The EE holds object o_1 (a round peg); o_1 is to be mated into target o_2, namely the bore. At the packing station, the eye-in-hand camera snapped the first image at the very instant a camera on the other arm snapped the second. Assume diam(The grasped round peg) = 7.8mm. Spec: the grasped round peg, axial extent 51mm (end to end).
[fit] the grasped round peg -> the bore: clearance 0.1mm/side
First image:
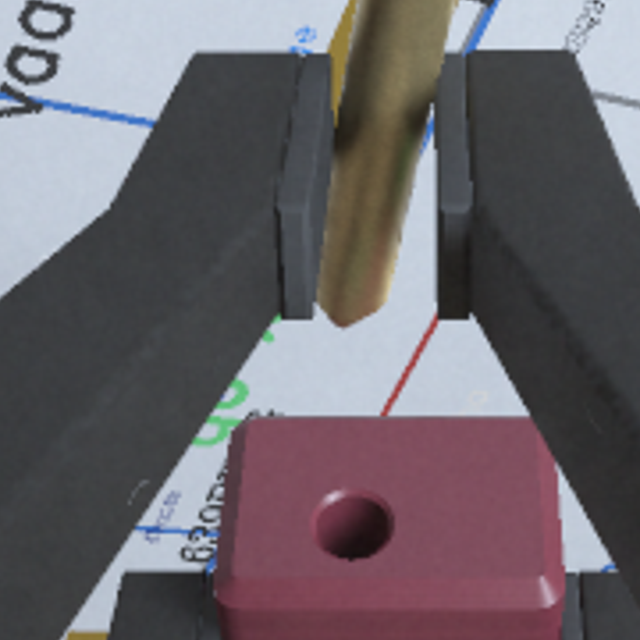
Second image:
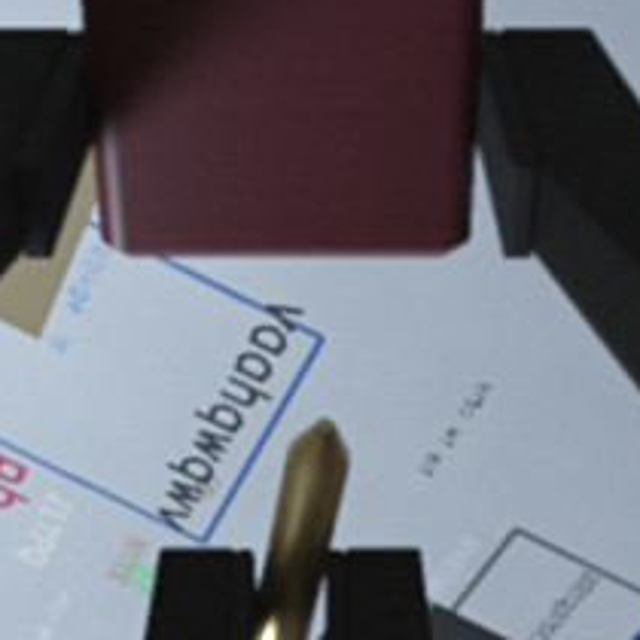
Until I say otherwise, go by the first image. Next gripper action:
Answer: Tilt the round peg's rear end 9.9° to the left, pivoting on its leading end. Move the round peg 3.3 mm toward the viewer. Then push it straight in.
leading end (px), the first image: x=342, y=319
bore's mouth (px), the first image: x=352, y=523
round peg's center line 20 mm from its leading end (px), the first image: x=372, y=169
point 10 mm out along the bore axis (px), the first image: x=349, y=468
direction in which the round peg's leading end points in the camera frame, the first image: [-0.16, 0.73, 0.66]
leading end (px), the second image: x=325, y=424
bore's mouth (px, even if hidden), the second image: x=325, y=223
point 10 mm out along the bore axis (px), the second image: x=325, y=301
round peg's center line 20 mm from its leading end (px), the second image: x=298, y=549
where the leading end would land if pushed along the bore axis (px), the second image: x=326, y=207
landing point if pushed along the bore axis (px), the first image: x=353, y=498

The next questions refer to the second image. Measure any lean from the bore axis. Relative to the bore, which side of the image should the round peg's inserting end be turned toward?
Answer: Left

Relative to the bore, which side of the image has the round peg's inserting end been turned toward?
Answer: Right
